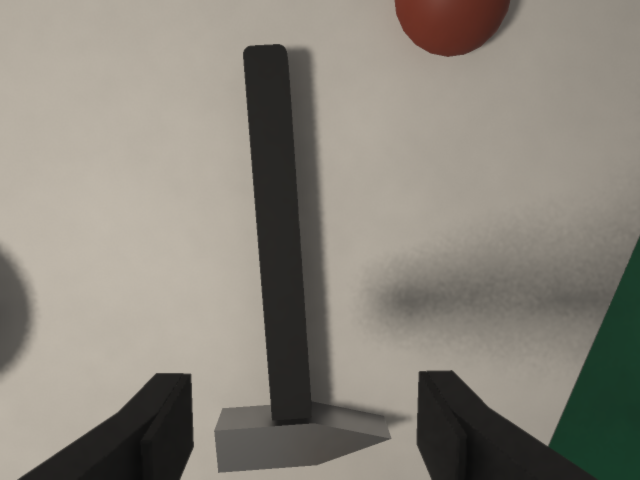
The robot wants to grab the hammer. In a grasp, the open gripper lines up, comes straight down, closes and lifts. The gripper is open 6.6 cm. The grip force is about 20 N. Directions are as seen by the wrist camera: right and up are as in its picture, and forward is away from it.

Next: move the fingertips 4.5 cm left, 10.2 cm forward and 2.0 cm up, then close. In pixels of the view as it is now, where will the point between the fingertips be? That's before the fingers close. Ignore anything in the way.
(225, 297)

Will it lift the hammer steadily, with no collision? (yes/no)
no

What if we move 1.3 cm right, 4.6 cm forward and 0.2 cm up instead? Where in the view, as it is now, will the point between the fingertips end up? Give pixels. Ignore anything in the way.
(341, 361)
